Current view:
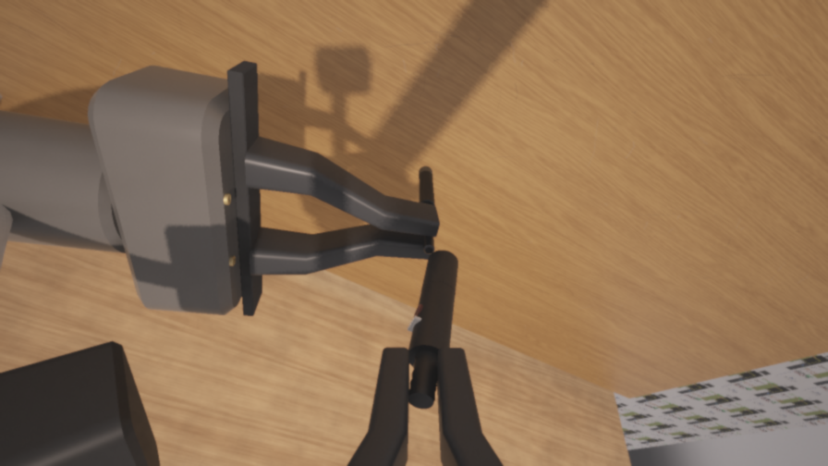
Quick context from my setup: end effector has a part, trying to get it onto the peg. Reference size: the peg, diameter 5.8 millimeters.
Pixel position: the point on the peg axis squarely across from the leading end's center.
(429, 252)
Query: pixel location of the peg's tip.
(429, 250)
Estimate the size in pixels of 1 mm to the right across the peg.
2.0
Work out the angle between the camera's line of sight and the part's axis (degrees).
37°
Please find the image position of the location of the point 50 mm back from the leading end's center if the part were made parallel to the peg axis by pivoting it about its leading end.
(450, 338)
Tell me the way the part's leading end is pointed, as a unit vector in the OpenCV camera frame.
[0.17, -0.53, 0.83]
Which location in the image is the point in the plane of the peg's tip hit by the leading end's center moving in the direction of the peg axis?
(442, 260)
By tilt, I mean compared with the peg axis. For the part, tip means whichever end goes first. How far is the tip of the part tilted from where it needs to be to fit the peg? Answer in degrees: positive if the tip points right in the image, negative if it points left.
+9°
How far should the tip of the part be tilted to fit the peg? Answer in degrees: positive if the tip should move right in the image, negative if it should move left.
-9°
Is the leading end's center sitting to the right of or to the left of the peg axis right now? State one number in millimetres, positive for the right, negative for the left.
6.7
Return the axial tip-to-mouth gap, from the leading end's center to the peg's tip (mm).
1.6 mm
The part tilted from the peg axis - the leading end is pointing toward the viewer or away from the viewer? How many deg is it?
Away, 1°
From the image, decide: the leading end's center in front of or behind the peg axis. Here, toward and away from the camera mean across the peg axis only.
Behind
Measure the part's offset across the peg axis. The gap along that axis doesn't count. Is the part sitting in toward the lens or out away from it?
out
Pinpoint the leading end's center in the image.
(443, 262)
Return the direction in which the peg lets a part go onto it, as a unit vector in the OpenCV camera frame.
[0.01, -0.54, 0.84]
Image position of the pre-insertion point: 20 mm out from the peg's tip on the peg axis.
(430, 275)
